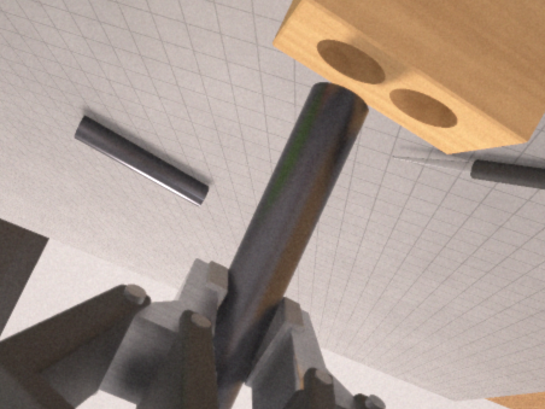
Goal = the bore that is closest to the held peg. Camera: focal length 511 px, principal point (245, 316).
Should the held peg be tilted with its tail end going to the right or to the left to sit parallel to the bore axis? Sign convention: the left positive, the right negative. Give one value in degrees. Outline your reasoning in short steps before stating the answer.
Leading end at (339, 100)
50 mm back along its center line: (266, 260)
If it were straight, that would be at (259, 257)
The difference has a component of 6.7 px to the right
At about 3.41 px/mm, that's 6.7 / 3.41 = 2.0 mm
Its tail end leans asin(2.0 / 50) = 2° that way, so its leading end points to the left
Answer: 2

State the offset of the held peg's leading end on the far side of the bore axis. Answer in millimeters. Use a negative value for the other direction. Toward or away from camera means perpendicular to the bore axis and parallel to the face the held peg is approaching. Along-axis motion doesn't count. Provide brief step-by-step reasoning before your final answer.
Leading end at (339, 100), bore at (350, 62)
Gap along the axis ≈ 8.8 mm
Pushed straight in, it lands at (354, 71)
Its miss has a component of 5.6 px further from the camera
Scale that way ≈ 1.37 px/mm
Offset = 5.6 / 1.37 = 4.1 mm
Answer: 4.1

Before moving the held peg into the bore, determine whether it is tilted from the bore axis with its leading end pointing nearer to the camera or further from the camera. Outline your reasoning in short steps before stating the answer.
If it were straight, the held peg would be seen about 73° from end-on
It's seen about 67° from end-on
Its tail end leans 73 - 67 = 6° nearer to the camera, so its leading end points further from the camera
Answer: Further

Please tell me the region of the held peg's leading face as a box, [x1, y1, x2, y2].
[311, 82, 368, 117]

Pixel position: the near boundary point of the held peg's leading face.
(346, 87)

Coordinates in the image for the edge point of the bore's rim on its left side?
(316, 44)

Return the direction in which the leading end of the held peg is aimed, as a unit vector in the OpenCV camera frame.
[0.42, -0.91, -0.02]

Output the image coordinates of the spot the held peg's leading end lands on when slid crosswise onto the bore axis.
(335, 93)
